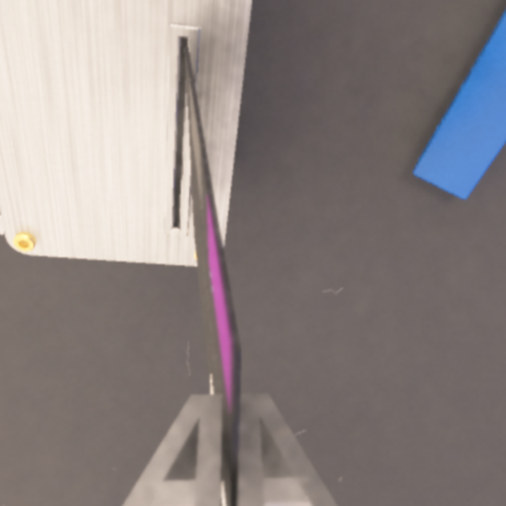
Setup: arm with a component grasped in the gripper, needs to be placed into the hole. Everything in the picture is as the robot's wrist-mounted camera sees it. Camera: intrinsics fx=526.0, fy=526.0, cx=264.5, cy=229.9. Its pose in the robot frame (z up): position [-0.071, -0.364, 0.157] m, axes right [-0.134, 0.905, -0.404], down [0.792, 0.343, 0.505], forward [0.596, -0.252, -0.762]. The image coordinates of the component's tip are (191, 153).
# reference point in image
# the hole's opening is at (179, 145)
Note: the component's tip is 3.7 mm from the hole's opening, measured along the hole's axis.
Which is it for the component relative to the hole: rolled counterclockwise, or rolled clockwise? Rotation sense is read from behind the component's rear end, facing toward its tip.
counterclockwise

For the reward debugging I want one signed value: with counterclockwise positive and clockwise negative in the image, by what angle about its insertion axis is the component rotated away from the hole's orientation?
5°

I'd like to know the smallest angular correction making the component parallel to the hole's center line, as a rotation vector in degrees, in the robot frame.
[7, 0, 0]

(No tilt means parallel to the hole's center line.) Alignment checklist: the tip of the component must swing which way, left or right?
right

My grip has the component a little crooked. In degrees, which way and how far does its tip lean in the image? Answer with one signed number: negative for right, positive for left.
7°

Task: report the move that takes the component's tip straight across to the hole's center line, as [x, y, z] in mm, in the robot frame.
[0.1, -2.9, 1.5]

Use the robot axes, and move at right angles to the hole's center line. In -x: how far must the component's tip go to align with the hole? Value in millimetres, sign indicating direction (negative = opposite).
-0.1
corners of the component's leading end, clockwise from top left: (184, 52), (188, 52), (196, 232), (193, 232)
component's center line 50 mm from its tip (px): (209, 291)
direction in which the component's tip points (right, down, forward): [-0.17, -0.61, 0.77]
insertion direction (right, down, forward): [-0.05, -0.61, 0.79]
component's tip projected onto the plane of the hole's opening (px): (192, 146)
